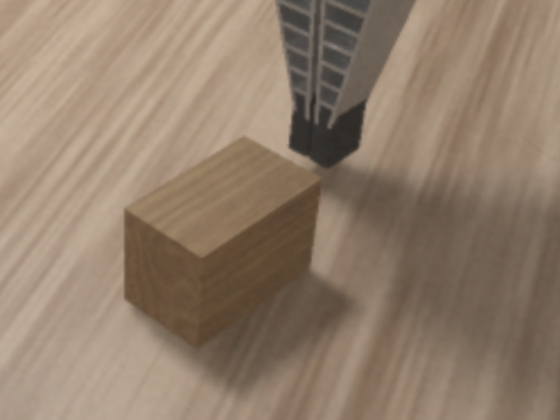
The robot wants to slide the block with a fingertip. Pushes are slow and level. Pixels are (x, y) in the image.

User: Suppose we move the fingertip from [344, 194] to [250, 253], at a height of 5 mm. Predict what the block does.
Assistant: It slides along with almost no turn.
